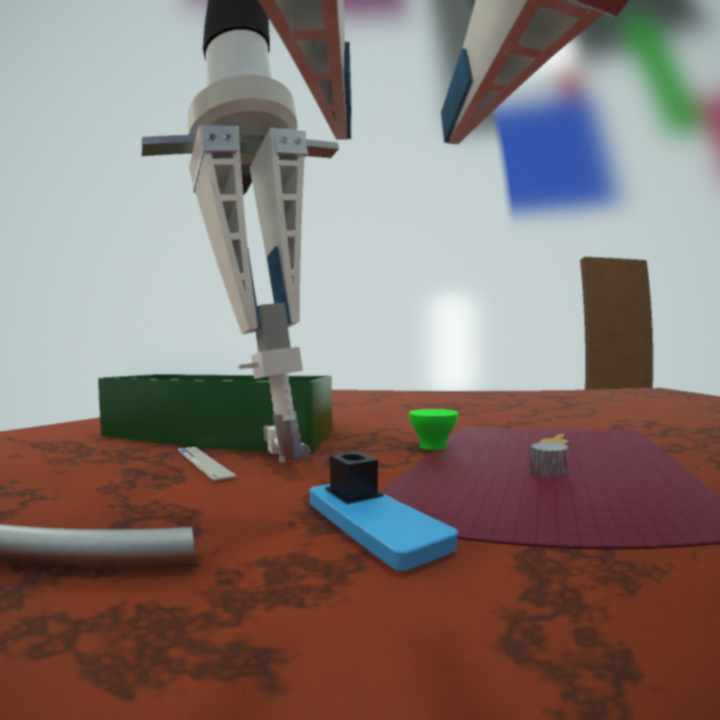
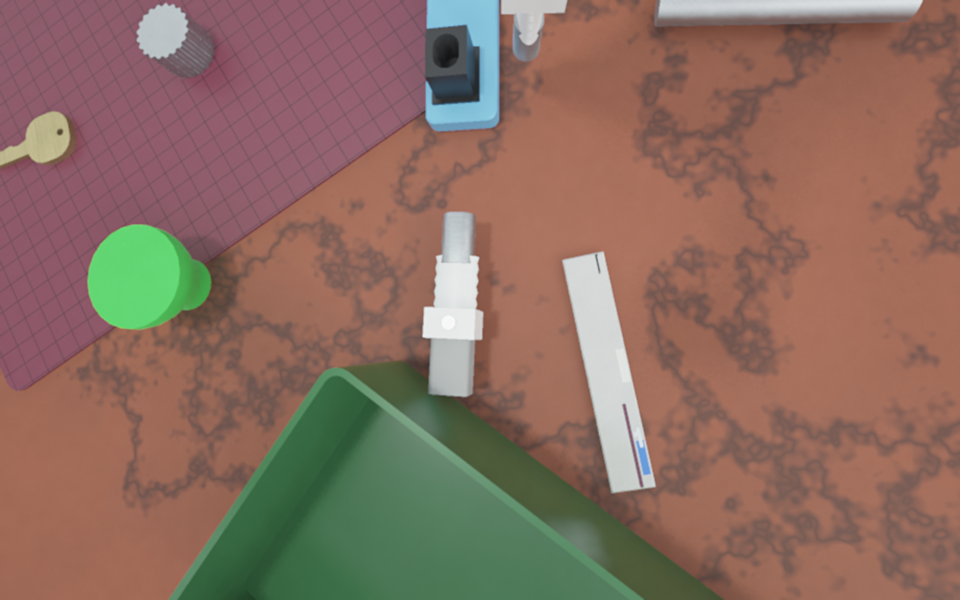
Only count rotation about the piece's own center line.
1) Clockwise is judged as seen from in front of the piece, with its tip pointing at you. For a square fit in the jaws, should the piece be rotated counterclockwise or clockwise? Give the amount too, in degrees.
0 deg
